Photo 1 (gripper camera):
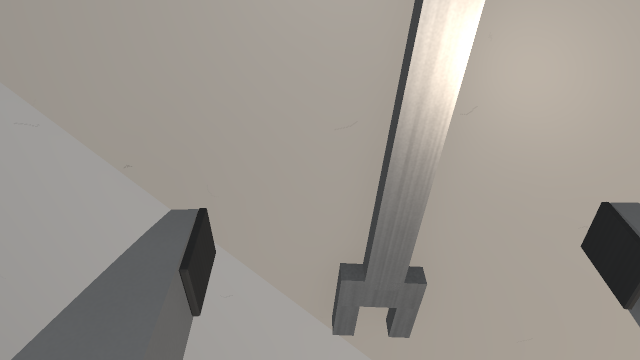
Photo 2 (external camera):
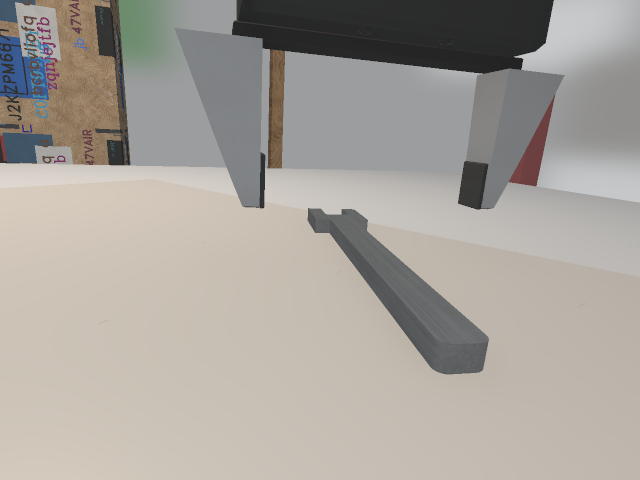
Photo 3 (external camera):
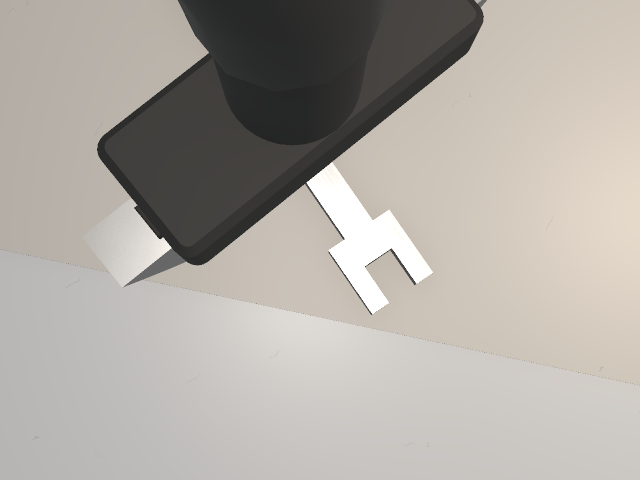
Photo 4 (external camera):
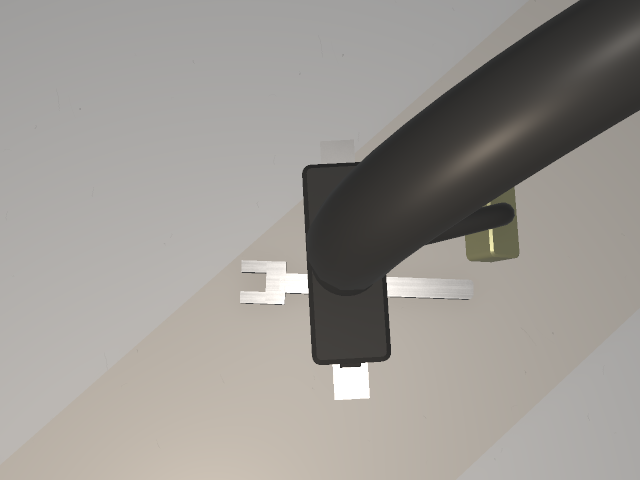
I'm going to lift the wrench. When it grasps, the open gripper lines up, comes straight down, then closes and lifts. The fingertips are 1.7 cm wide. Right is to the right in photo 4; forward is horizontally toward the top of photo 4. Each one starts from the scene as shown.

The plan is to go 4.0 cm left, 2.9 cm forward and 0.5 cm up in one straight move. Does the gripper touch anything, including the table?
No

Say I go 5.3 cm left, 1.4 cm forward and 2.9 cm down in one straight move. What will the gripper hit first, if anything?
The table

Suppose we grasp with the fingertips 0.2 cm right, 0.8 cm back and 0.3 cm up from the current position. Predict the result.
The fingers miss it, and close on air.
